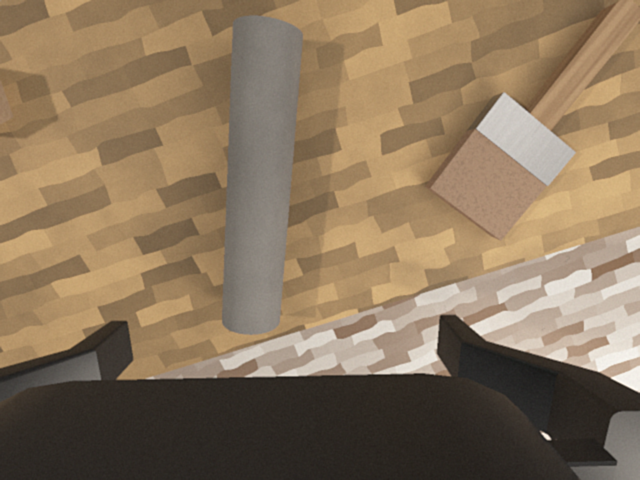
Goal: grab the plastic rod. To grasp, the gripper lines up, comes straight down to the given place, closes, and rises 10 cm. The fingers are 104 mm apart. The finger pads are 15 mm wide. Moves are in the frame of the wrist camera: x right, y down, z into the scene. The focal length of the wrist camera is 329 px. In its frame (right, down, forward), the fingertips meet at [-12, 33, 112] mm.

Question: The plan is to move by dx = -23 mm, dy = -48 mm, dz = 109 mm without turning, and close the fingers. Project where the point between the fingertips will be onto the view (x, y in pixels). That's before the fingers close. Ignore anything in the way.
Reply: [268, 218]

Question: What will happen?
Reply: It's held firmly, and lifts cleanly.
